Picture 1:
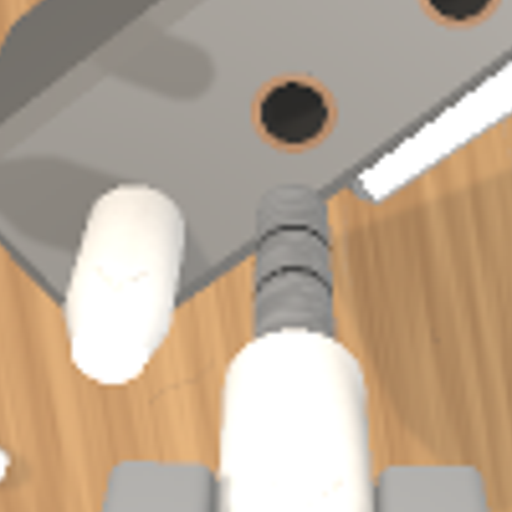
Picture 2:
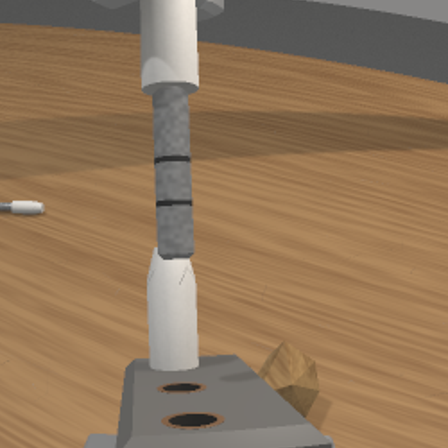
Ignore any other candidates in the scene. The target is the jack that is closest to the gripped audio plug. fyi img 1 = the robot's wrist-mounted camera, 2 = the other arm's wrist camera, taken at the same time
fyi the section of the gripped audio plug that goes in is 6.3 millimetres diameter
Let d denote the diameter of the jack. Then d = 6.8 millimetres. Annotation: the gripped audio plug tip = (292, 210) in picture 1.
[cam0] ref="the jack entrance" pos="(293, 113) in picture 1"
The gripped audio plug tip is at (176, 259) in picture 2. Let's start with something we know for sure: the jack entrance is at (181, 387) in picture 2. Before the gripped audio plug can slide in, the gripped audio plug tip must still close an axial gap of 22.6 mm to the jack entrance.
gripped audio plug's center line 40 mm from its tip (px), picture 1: (295, 467)
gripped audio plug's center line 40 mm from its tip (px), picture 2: (168, 37)
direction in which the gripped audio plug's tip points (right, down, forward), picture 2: [0.04, 1.00, -0.05]
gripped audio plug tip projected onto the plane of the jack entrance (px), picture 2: (181, 388)
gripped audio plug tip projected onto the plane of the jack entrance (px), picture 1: (295, 113)
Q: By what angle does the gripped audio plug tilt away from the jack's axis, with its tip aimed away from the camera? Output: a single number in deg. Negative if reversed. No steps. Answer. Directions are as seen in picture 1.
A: 0
